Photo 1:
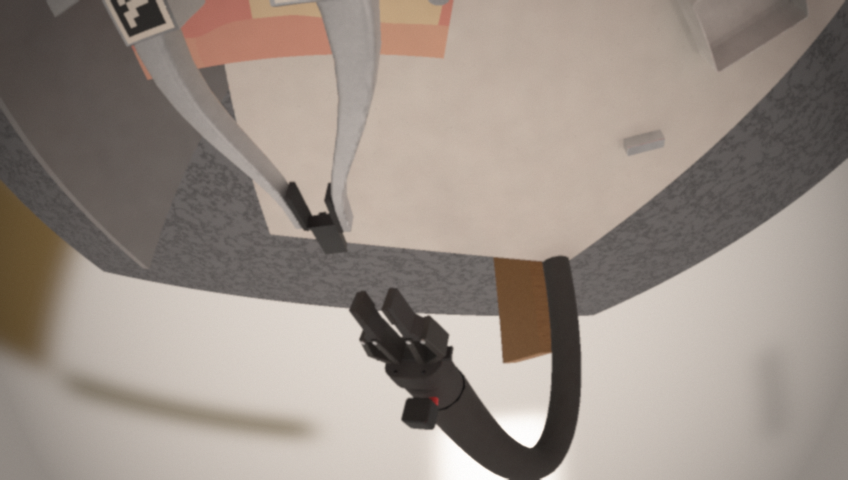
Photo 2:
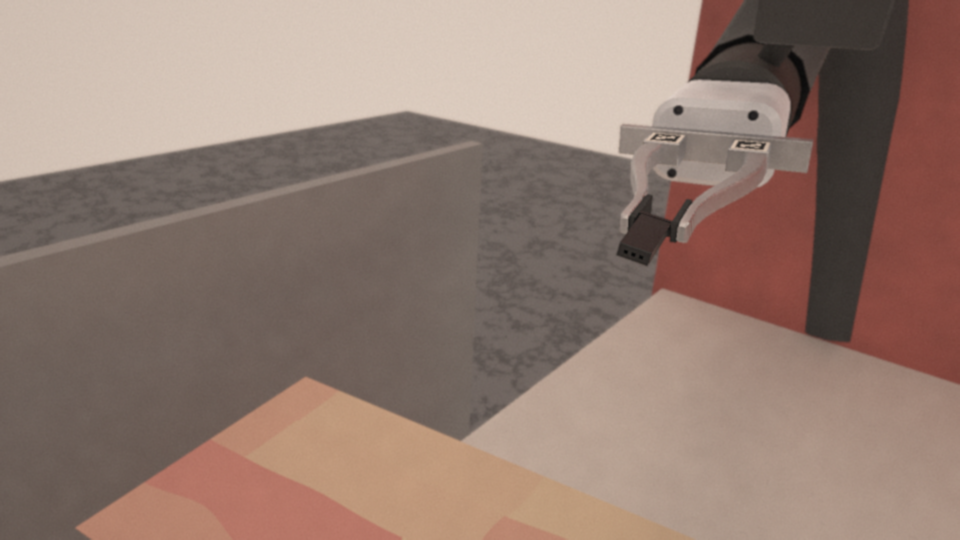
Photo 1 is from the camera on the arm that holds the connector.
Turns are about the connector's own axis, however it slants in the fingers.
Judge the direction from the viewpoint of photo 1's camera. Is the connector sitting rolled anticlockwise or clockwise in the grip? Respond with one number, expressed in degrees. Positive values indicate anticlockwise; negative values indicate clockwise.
11
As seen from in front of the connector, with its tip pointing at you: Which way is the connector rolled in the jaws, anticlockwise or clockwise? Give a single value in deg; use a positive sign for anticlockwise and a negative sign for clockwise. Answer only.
-11
